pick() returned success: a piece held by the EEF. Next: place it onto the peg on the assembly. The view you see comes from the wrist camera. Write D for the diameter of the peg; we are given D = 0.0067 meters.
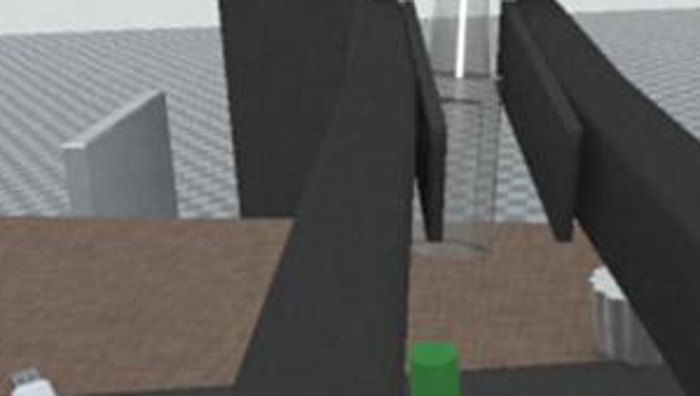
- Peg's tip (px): (432, 352)
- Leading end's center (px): (447, 249)
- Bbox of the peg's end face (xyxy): [408, 340, 456, 365]
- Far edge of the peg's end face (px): (432, 340)
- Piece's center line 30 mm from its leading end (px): (460, 33)
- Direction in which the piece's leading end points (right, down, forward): [-0.06, 1.00, 0.01]
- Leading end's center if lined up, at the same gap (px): (425, 261)
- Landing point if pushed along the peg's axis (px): (453, 338)
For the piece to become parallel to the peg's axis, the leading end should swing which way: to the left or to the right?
Right
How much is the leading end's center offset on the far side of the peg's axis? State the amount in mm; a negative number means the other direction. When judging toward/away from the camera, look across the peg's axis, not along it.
3.6
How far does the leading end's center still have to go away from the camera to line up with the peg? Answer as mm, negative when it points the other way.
-3.6
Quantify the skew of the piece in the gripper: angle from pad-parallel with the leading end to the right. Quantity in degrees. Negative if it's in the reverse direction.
-3
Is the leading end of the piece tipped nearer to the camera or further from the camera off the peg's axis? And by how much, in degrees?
Nearer, 9 degrees
